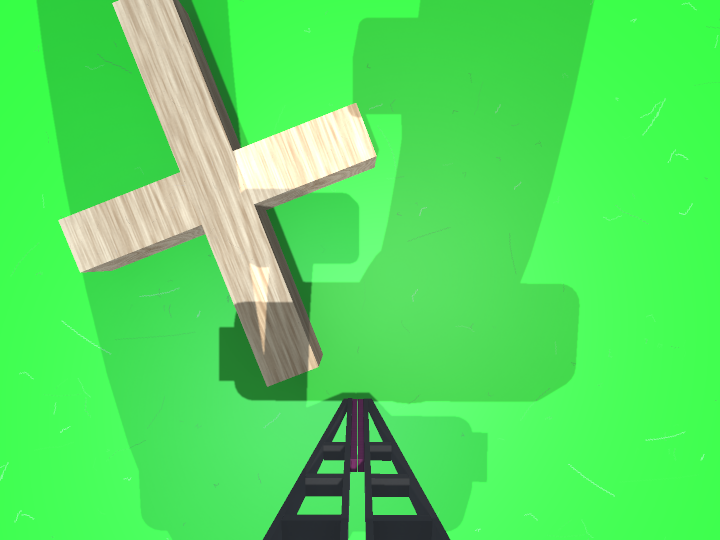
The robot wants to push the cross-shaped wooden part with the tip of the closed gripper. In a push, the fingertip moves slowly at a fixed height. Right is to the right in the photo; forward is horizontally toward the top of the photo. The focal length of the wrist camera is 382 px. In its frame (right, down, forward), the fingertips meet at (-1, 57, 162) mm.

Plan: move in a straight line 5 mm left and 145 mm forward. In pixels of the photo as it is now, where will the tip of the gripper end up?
(345, 54)

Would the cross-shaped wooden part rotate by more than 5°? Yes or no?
Yes

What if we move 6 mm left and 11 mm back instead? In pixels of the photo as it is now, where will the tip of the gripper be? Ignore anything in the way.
(342, 429)
